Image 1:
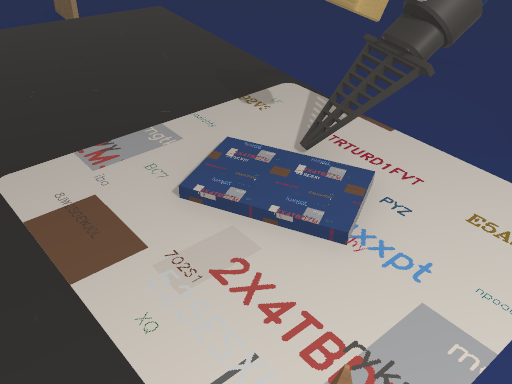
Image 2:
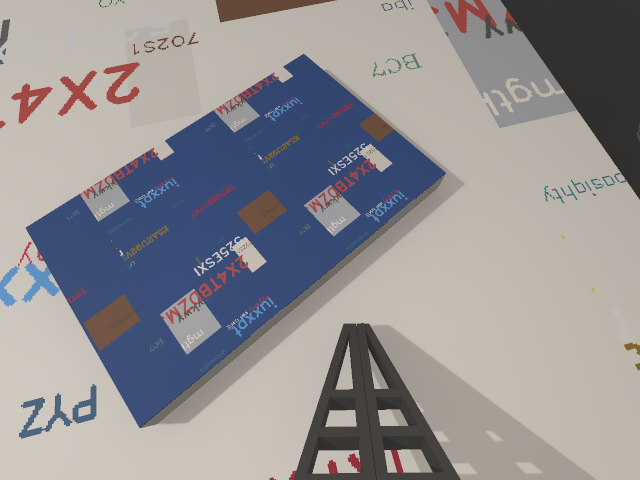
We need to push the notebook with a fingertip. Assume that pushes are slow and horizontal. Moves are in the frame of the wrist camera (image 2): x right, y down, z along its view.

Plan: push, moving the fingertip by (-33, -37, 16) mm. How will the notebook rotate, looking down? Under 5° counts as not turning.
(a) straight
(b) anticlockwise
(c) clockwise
a

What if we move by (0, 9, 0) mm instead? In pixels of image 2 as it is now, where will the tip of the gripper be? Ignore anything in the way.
(355, 356)
